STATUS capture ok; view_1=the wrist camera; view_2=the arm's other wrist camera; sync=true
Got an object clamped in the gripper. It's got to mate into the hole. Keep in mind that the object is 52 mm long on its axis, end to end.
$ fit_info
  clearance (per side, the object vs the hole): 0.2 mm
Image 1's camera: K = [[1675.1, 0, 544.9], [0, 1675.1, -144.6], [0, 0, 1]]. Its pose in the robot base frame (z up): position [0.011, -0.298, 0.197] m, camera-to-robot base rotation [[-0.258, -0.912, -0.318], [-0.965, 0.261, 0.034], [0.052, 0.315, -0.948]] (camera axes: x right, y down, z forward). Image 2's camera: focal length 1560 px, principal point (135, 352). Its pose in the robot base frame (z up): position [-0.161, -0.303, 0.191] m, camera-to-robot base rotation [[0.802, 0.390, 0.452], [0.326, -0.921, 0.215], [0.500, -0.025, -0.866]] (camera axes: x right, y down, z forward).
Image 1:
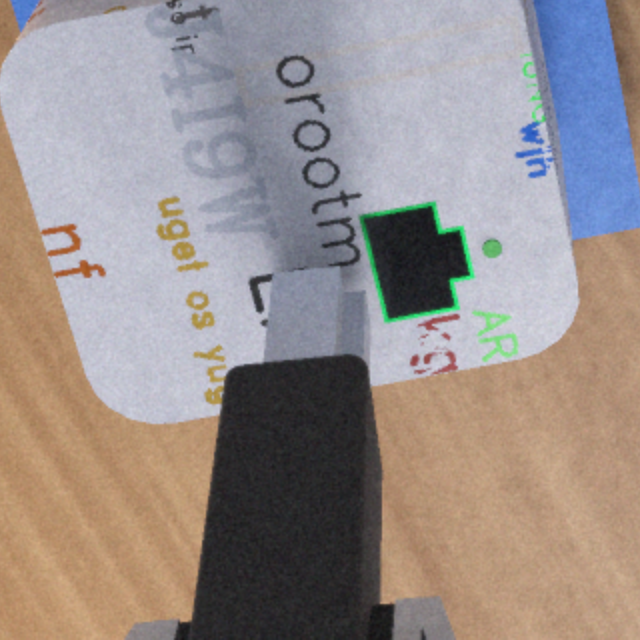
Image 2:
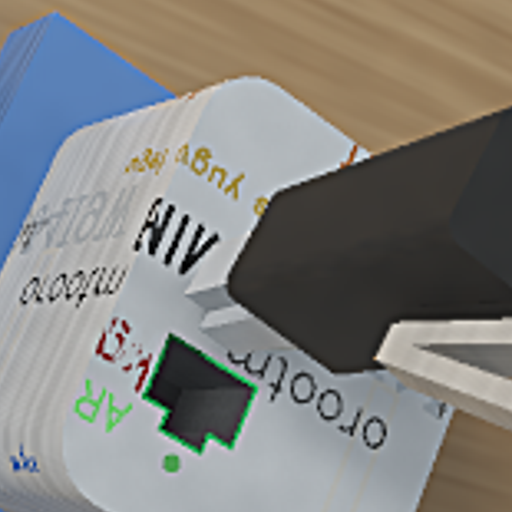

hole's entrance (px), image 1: (409, 262)
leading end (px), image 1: (313, 313)
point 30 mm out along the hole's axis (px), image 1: (401, 455)
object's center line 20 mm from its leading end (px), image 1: (302, 463)
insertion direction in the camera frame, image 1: [-0.05, -0.32, 0.95]
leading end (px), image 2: (239, 300)
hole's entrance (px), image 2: (201, 392)
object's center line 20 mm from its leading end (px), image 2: (335, 276)
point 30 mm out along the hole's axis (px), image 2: (377, 391)
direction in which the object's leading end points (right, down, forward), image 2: [-0.40, 0.08, 0.91]
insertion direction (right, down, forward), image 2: [-0.50, 0.03, 0.87]
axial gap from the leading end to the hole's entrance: 3.0 mm
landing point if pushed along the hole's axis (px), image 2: (223, 301)
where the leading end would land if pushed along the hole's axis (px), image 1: (315, 296)
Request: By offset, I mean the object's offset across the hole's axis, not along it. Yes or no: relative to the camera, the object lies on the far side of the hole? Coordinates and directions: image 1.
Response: Yes
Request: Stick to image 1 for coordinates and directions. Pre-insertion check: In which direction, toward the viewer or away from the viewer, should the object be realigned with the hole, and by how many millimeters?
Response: Toward the viewer, 4.7 mm
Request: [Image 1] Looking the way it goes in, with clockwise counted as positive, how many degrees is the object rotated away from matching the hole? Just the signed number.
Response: +6.2
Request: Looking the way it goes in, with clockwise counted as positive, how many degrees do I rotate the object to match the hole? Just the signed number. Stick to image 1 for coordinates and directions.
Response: -6.2
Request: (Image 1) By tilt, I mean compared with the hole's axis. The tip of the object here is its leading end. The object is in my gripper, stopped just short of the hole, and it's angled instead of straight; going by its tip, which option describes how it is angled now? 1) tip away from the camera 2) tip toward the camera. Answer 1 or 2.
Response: 2
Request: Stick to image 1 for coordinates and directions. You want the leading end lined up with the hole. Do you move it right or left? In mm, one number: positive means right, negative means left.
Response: 9.2
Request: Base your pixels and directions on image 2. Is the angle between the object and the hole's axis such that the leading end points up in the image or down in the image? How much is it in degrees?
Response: 3.5° down
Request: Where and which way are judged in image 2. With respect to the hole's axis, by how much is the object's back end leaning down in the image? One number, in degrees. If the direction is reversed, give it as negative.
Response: -3.5
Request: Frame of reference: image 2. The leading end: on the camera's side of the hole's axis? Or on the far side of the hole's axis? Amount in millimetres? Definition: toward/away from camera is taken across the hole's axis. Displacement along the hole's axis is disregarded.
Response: 3.5 mm to the far side
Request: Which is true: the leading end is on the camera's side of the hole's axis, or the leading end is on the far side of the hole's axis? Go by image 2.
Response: far side
